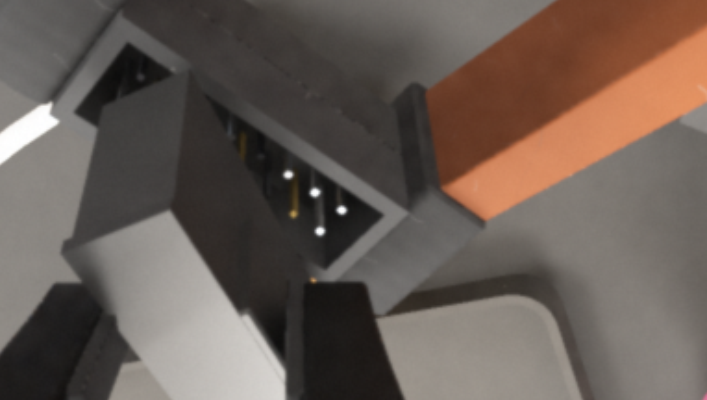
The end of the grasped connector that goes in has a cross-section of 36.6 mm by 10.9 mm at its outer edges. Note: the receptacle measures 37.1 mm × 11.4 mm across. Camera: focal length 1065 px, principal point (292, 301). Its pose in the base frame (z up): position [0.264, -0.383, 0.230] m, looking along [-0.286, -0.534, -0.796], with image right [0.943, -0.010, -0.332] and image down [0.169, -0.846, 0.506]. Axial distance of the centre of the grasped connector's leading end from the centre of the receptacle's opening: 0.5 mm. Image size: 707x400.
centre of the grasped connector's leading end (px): (221, 208)

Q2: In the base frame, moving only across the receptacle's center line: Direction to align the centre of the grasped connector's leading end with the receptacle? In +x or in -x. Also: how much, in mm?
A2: +x, 2.1 mm

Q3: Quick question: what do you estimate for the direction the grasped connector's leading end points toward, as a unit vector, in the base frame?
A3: [-0.34, 0.14, -0.93]

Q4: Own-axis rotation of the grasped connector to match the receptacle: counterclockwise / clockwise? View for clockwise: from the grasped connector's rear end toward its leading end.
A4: counterclockwise

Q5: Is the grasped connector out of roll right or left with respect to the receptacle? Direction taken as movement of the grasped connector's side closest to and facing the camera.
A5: right

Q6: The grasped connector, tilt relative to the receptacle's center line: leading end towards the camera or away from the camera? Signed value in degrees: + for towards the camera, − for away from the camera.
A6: -1
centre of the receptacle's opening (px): (234, 165)

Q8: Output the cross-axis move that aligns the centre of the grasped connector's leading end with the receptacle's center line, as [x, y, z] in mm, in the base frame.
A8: [2.1, 5.8, 0.3]
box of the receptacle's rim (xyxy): [72, 41, 385, 270]

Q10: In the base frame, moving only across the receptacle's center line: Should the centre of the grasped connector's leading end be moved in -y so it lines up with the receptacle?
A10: no
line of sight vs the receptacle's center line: 35°
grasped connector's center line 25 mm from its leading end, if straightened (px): (208, 355)

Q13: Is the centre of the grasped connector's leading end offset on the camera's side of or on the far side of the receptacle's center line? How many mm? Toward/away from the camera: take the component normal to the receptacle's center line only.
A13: far side, 6.0 mm

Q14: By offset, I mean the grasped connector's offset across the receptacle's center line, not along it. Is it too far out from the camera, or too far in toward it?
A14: Too far out from the camera, 6.0 mm.
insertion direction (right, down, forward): [0.00, -0.67, 0.75]
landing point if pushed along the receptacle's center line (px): (221, 206)

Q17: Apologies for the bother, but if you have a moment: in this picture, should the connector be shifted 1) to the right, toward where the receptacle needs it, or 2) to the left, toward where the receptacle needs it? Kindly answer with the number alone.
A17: 1
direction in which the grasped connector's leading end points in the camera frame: [-0.02, -0.65, 0.76]

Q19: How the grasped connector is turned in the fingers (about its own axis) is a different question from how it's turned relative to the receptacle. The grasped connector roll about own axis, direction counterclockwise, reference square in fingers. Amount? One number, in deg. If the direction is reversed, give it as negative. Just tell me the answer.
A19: 24
